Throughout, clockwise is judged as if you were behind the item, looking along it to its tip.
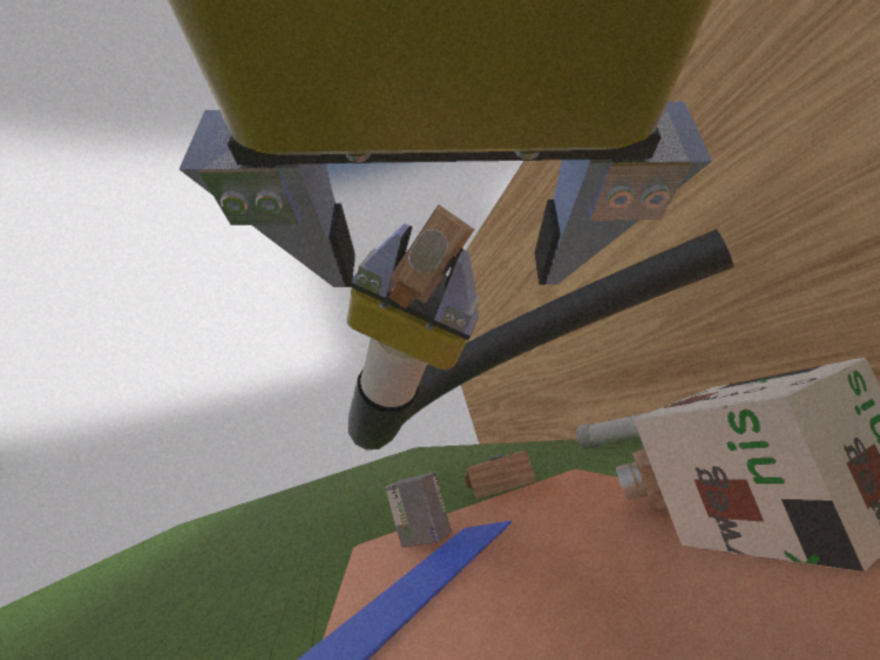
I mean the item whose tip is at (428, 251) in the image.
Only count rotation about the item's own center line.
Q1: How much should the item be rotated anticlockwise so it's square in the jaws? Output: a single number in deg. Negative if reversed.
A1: -10
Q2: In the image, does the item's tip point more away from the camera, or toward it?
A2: toward
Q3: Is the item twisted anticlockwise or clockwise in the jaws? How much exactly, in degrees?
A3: 10° anticlockwise
